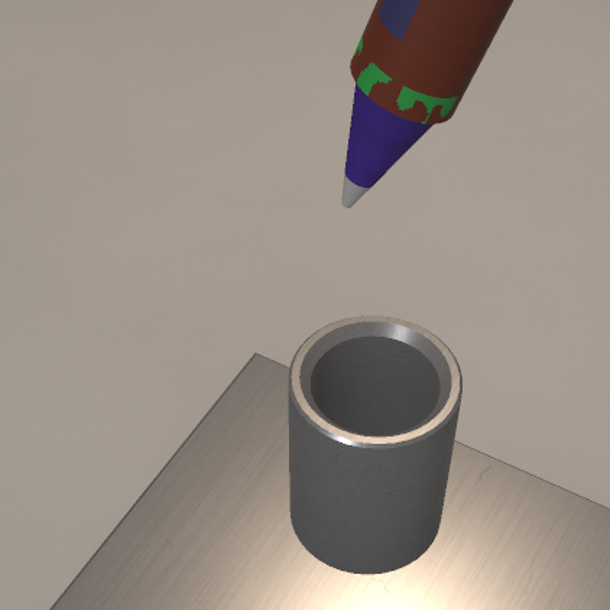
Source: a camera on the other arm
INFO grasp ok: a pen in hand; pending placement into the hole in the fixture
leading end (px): [346, 204]
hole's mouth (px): [375, 377]
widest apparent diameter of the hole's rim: 131 px
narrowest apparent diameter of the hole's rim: 99 px
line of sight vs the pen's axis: 57°
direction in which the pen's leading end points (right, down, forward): [-0.38, 0.57, 0.73]
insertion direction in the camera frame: [-0.03, 0.54, 0.84]
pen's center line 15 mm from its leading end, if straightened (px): [351, 75]
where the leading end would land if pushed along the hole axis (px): [339, 370]

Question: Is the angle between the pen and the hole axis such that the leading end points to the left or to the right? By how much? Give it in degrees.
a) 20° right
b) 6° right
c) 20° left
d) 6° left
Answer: c

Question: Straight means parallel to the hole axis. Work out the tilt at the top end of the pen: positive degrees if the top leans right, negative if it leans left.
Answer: +20°

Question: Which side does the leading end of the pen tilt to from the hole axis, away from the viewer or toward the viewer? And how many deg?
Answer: 6° toward

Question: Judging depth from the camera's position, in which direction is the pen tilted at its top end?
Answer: Away from the camera's position

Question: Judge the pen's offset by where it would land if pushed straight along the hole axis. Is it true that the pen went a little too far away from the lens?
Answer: Yes

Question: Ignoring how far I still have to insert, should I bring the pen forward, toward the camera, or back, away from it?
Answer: I should bring it forward.

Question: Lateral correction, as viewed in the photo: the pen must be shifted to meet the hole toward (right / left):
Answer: Right
